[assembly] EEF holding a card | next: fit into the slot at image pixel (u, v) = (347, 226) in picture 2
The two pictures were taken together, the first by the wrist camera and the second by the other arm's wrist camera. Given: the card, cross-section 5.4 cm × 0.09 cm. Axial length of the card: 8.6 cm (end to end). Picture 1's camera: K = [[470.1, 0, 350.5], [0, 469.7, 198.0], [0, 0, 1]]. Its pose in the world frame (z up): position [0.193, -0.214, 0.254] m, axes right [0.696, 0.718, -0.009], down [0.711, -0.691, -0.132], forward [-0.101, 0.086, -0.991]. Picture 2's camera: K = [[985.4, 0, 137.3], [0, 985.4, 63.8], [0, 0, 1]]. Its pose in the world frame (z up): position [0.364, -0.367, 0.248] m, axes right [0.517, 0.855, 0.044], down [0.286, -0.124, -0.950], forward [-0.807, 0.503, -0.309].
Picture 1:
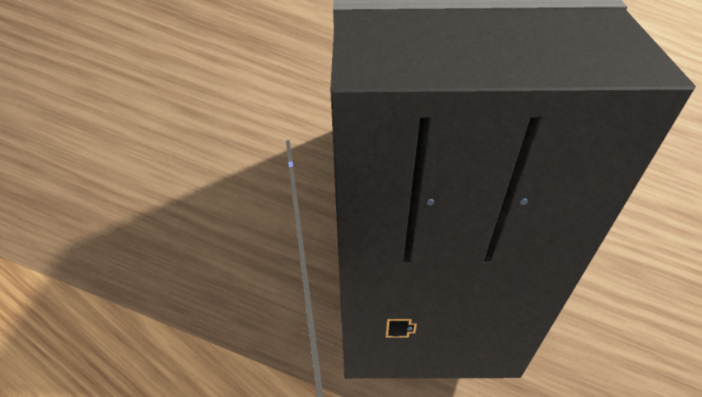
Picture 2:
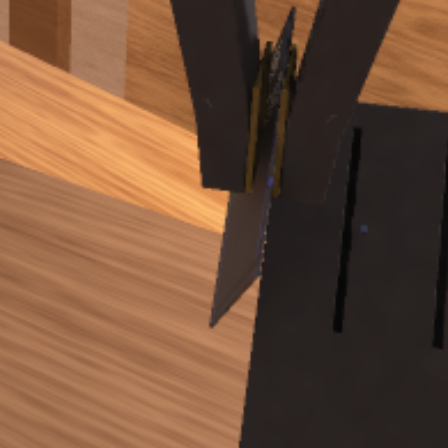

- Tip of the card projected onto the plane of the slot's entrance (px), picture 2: (226, 228)
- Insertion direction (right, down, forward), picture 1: [0.00, -0.72, 0.69]

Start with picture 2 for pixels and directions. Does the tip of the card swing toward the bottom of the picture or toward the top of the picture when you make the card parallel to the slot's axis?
Up

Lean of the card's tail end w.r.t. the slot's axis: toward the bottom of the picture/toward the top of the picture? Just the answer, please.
Up
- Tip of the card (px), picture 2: (225, 227)
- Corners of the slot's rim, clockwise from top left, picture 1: (420, 118), (430, 118), (410, 262), (403, 262)
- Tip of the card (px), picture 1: (296, 219)
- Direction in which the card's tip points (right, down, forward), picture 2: [-0.03, 0.36, 0.93]
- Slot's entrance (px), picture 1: (414, 201)
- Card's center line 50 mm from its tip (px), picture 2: (251, 180)
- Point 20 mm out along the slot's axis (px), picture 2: (351, 212)
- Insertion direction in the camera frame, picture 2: [0.15, 0.33, 0.93]
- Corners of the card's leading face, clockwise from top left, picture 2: (237, 137), (240, 138), (213, 322), (209, 322)

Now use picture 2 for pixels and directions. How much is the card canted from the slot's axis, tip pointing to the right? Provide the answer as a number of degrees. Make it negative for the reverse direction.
-10

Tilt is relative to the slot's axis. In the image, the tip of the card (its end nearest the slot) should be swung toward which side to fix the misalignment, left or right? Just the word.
right
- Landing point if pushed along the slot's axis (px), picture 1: (297, 214)
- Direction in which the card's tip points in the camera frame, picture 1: [-0.17, -0.66, 0.73]
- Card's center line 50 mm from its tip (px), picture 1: (318, 395)

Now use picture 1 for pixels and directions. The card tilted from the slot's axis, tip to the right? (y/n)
No

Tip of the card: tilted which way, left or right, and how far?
10° to the left

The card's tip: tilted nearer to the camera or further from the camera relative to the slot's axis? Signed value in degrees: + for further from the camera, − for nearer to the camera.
4

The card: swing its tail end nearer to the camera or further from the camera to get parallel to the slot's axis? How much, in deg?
Further, 4°
